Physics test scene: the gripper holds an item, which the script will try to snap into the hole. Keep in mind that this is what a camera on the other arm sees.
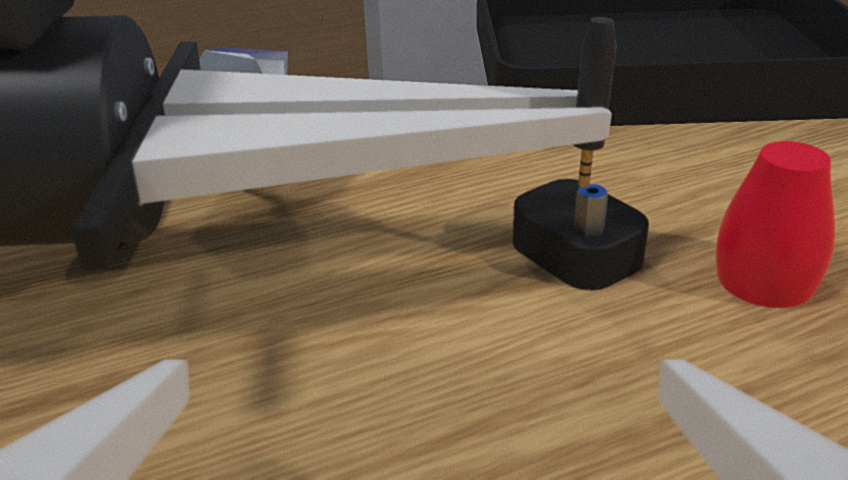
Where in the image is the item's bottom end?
(583, 186)
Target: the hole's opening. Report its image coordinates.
(592, 190)
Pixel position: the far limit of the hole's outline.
(592, 187)
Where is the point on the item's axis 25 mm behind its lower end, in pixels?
(592, 108)
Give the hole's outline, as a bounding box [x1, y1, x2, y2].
[586, 187, 599, 193]
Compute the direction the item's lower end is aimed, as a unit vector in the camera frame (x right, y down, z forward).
[0.00, 0.86, 0.51]
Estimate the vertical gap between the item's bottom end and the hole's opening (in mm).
2 mm
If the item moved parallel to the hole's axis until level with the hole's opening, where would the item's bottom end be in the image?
(583, 192)
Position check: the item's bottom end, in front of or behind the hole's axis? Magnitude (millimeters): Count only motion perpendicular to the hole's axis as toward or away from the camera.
In front, 1 mm
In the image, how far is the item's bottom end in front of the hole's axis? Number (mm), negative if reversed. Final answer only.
1
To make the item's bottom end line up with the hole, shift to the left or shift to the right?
Right
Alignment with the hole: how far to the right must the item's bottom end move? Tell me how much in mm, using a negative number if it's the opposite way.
3
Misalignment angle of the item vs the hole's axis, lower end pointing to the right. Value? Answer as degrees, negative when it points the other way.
-1
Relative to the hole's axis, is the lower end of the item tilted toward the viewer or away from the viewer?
Toward
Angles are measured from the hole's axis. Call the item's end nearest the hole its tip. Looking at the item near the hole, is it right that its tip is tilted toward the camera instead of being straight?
Yes
